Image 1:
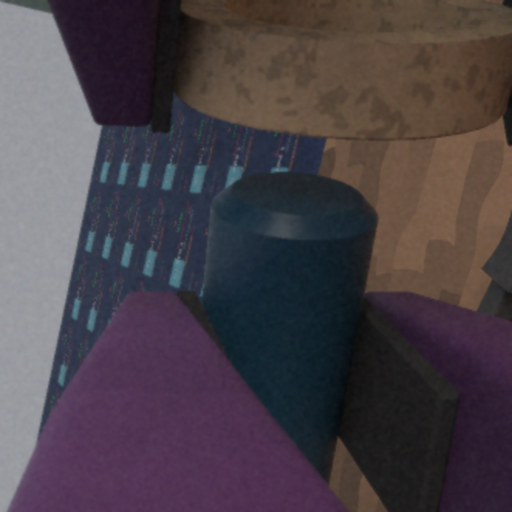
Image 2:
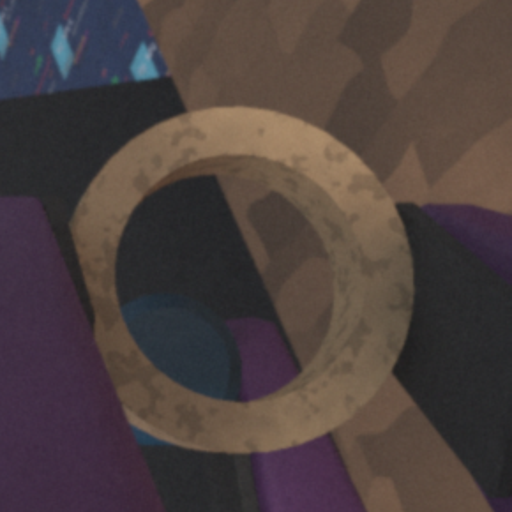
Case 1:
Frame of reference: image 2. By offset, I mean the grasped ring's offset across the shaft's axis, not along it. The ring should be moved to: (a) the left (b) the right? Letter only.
a
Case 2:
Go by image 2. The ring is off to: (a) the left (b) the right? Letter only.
b
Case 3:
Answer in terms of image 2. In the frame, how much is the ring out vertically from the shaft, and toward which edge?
8.5 mm, toward the top edge
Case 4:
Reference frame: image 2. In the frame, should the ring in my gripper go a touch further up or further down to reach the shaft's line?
down
